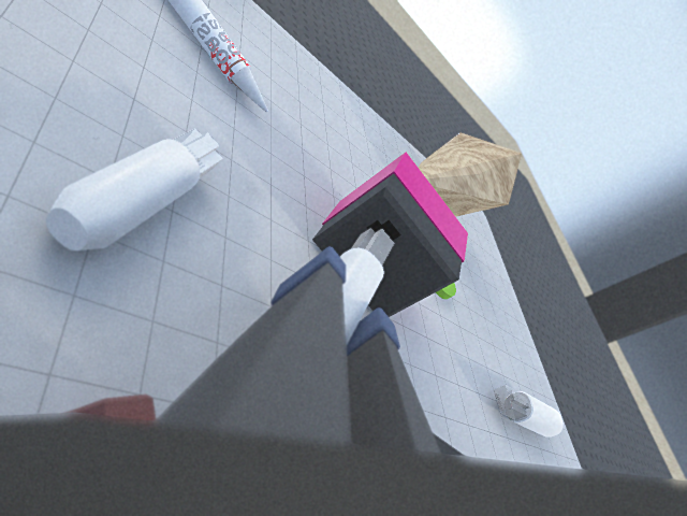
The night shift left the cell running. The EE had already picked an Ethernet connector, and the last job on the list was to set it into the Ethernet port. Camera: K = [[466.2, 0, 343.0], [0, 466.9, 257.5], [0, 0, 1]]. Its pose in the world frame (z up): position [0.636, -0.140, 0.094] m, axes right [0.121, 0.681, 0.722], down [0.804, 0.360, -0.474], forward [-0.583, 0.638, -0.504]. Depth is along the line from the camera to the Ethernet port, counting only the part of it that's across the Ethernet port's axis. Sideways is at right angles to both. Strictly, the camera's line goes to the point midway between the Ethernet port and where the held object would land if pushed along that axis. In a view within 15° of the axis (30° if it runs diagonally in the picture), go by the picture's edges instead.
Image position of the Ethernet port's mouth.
(381, 236)
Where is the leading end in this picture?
(376, 242)
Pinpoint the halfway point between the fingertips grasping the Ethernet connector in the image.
(337, 306)
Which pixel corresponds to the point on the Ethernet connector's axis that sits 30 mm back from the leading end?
(344, 295)
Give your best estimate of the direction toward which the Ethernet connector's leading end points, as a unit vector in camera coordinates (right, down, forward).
[0.37, -0.54, 0.76]
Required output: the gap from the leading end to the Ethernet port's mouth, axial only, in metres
0.0049 m
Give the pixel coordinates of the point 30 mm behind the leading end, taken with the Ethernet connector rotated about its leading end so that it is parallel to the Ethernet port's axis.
(353, 288)
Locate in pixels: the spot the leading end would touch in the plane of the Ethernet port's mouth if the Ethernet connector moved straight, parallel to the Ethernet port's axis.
(379, 236)
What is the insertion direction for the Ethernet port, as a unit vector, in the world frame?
[-0.83, 0.56, 0.00]
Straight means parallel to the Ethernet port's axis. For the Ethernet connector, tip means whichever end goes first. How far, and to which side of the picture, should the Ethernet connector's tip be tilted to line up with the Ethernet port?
3° to the left
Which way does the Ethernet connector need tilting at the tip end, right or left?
Left
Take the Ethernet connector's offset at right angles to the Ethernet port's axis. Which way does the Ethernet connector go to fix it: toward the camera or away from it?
Toward the camera, 0.7 mm.
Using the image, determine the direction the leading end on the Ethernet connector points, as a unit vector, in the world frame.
[-0.83, 0.54, 0.14]
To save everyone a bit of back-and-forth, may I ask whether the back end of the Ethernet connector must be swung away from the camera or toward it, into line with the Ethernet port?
Toward
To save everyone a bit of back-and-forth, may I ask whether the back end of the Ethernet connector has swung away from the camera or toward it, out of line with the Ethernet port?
Away
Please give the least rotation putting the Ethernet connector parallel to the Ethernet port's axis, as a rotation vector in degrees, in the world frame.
[-5, -7, -1]
